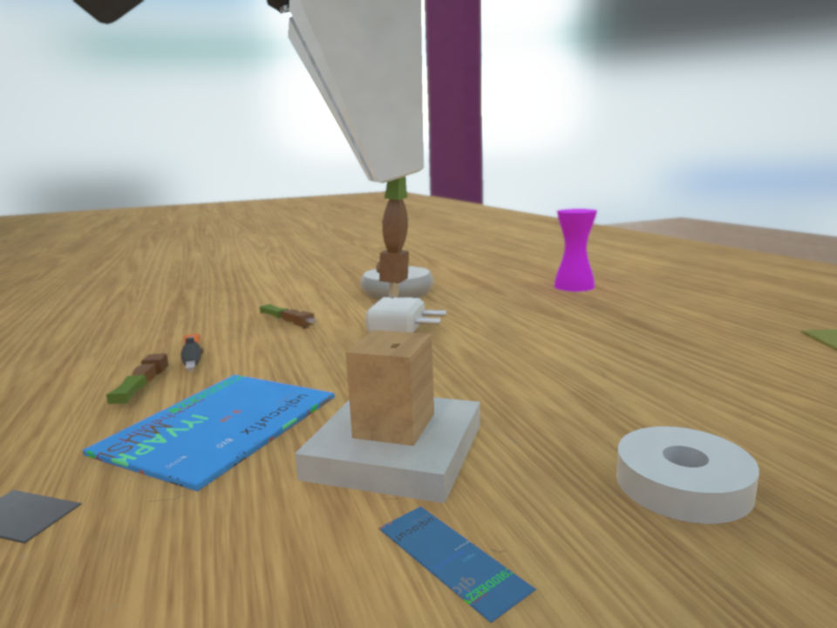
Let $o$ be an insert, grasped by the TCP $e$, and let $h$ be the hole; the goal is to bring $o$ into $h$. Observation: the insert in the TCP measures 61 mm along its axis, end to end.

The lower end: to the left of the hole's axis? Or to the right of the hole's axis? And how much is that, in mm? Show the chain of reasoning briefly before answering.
Lower end at (393, 296), hole at (394, 345)
Gap along the axis ≈ 19.2 mm
Pushed straight in, it lands at (395, 344)
Its miss has a component of 0.8 px to the right
Scale that way ≈ 2.56 px/mm
Offset = 0.8 / 2.56 = 0.3 mm
=> right, 0.3 mm

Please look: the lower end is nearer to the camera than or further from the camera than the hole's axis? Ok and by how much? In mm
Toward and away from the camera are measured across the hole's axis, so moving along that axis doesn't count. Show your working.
Lower end at (393, 296), hole at (394, 345)
Gap along the axis ≈ 19.2 mm
Pushed straight in, it lands at (395, 344)
Its miss has a component of 1.2 px further from the camera
Scale that way ≈ 0.84 px/mm
Offset = 1.2 / 0.84 = 1.4 mm
=> further, 1.4 mm
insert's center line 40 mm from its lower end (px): (396, 190)
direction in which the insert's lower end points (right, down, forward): [-0.04, 0.96, 0.27]
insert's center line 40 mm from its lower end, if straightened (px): (387, 190)
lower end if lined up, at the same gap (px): (392, 297)
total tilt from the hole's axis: 4 deg
